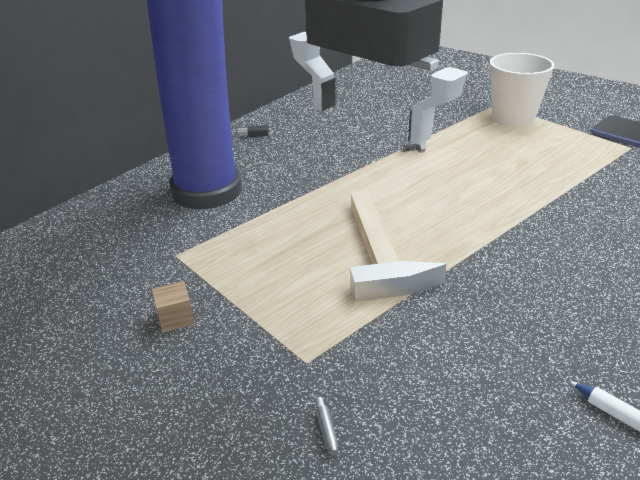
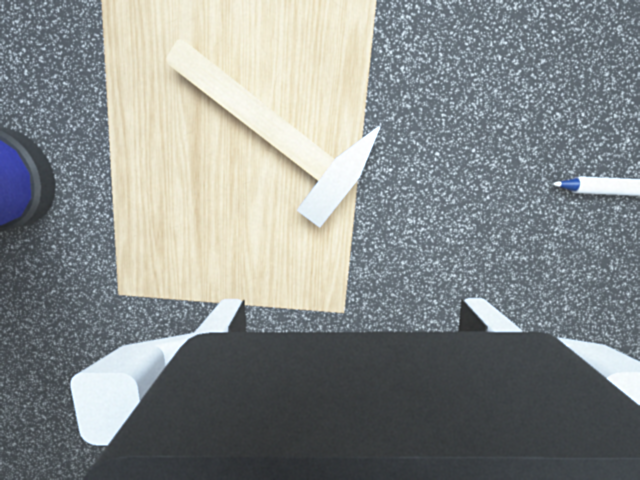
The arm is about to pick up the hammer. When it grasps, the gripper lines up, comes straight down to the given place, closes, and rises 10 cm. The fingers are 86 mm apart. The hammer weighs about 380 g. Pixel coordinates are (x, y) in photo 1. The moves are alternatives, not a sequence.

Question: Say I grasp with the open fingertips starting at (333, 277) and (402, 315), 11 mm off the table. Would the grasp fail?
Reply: Yes.

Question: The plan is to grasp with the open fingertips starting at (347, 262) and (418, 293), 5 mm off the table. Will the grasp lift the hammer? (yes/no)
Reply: yes

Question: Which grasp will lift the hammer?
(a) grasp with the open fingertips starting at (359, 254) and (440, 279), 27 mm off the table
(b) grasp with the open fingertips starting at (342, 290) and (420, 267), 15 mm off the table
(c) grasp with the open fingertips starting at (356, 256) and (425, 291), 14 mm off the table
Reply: (c)
